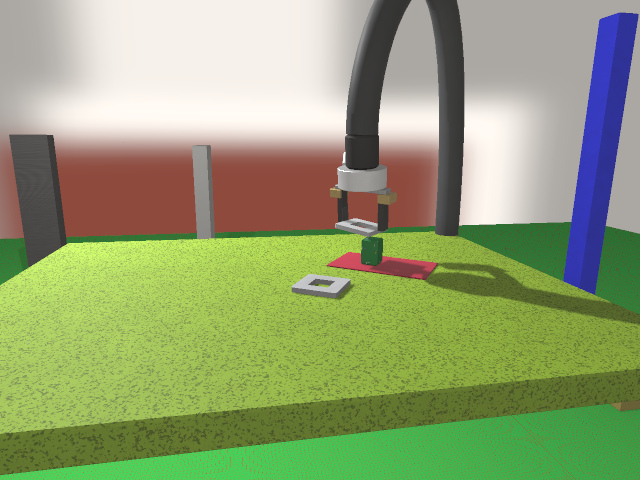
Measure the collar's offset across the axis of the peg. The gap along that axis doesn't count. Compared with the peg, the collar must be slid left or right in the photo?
Right
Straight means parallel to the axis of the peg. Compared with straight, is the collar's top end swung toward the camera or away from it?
The top end is swung toward the camera.
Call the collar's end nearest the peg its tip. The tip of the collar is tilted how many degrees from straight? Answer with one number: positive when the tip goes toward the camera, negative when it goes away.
-3.1°
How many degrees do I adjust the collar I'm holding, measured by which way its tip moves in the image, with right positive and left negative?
5.2°
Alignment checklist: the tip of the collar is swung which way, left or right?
left
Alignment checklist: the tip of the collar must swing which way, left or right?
right
